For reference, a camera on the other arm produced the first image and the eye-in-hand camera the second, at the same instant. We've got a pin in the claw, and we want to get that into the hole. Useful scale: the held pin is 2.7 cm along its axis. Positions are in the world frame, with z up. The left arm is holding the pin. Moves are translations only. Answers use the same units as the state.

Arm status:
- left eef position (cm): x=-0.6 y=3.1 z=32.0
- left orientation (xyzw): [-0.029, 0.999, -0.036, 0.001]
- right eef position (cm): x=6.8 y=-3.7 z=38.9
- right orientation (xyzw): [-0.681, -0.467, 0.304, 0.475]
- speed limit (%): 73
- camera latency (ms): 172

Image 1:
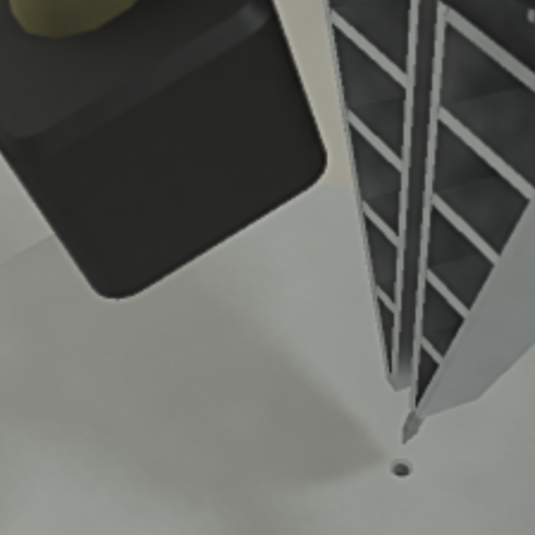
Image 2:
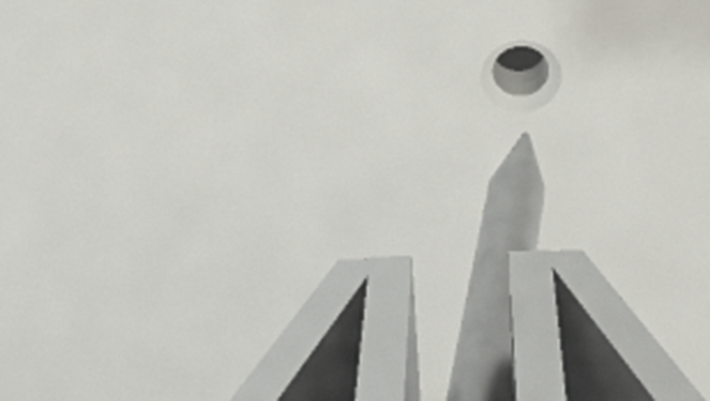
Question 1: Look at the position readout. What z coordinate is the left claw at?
32.0
